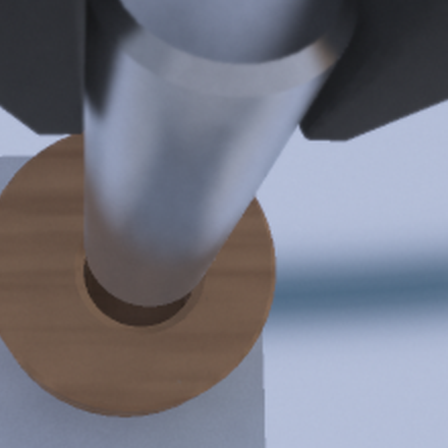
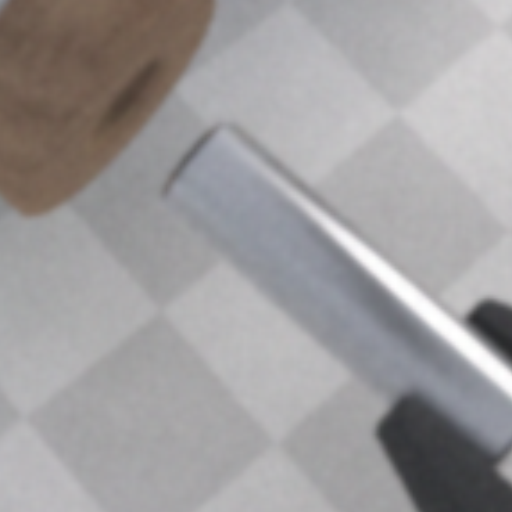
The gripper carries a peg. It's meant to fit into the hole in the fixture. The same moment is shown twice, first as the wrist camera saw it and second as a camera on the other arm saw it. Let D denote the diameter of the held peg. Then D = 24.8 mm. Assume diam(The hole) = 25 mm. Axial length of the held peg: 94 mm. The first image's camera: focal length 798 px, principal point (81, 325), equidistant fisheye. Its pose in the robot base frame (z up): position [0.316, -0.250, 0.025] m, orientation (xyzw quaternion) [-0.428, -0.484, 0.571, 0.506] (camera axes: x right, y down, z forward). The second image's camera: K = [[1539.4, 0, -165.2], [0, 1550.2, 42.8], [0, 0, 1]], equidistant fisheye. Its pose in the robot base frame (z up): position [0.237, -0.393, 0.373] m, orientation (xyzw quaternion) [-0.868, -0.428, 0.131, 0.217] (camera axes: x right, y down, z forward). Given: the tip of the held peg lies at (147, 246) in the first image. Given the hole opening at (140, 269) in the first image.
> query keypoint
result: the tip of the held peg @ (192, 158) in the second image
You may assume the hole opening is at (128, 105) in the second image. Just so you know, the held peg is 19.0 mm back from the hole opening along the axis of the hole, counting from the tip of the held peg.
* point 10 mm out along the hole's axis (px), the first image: (143, 257)
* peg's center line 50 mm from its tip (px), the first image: (175, 150)
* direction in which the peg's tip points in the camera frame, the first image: [0.00, 0.17, 0.99]
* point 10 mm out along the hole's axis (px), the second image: (162, 133)
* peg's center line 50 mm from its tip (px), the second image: (362, 306)
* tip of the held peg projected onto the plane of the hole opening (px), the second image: (129, 104)
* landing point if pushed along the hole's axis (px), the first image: (140, 269)

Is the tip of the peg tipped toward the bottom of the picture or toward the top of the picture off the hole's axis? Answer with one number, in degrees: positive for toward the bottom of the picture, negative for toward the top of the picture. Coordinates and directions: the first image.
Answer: 0
